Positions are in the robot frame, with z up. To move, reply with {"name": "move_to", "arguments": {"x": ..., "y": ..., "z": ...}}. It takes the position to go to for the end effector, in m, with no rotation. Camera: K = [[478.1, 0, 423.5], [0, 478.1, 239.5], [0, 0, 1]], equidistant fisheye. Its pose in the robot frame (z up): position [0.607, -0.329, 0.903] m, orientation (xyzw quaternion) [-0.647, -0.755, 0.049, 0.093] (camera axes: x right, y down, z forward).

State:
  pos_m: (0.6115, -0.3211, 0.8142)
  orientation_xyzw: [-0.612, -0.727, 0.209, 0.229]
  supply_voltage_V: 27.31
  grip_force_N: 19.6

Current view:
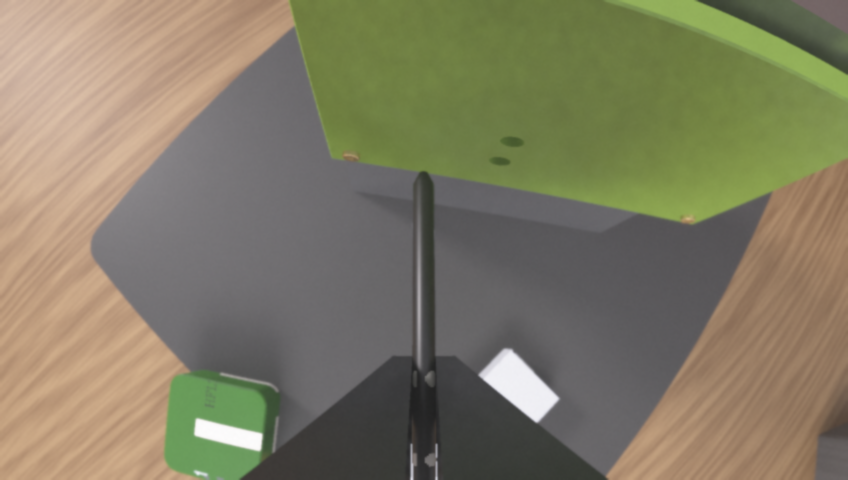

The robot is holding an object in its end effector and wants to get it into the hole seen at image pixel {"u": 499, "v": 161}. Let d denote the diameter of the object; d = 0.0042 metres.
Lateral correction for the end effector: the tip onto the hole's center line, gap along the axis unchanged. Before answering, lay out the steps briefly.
Now at (0.6115, -0.3211, 0.8142)
Move by (0.0000, 0.0159, -0.0045)
x: 0.6115 + 0.0000 = 0.6115
y: -0.3211 + 0.0159 = -0.3052
z: 0.8142 - 0.0045 = 0.8097
Answer: {"name": "move_to", "arguments": {"x": 0.6115, "y": -0.3052, "z": 0.8097}}
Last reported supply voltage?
27.31 V
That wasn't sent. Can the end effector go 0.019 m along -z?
{"name": "move_to", "arguments": {"x": 0.6115, "y": -0.3211, "z": 0.7952}}
